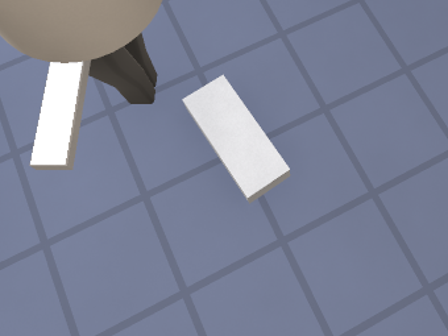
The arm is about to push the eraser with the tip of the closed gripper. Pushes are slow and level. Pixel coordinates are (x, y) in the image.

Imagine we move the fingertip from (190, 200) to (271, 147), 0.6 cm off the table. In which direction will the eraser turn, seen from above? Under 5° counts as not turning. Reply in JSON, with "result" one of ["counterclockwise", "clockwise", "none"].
{"result": "counterclockwise"}
